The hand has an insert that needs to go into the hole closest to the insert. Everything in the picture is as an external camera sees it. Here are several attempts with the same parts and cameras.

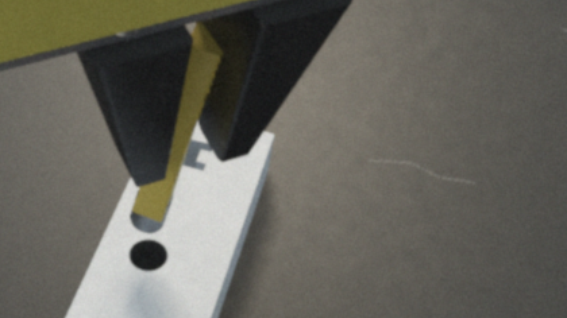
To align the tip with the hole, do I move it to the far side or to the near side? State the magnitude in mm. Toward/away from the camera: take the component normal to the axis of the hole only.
near side, 2 mm
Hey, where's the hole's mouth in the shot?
(148, 255)
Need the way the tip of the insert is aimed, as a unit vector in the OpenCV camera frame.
[-0.24, 0.77, 0.59]
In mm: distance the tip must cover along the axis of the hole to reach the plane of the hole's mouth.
9 mm

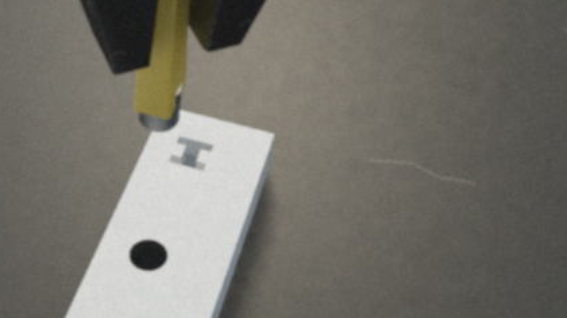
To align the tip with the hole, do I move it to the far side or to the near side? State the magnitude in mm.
far side, 3 mm
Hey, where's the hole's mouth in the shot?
(148, 255)
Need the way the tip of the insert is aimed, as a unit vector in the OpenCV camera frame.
[-0.02, 0.69, 0.72]
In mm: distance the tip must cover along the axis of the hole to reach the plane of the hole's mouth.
47 mm

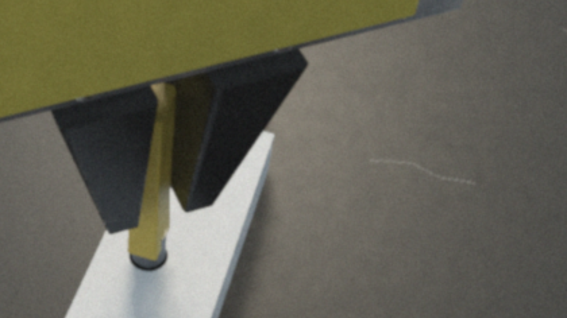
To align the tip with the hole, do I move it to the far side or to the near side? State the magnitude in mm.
0 mm
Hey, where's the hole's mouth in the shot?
(148, 255)
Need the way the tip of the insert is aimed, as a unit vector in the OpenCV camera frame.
[-0.01, 0.69, 0.72]
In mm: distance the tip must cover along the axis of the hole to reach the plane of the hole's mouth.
0 mm

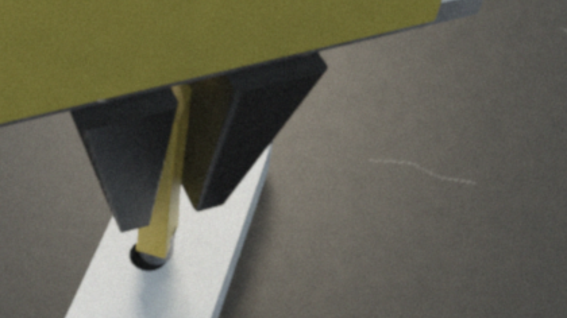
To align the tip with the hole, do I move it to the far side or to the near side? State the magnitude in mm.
0 mm
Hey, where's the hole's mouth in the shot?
(148, 255)
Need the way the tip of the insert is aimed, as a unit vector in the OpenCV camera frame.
[-0.03, 0.68, 0.73]
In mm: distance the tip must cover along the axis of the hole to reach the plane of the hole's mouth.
1 mm
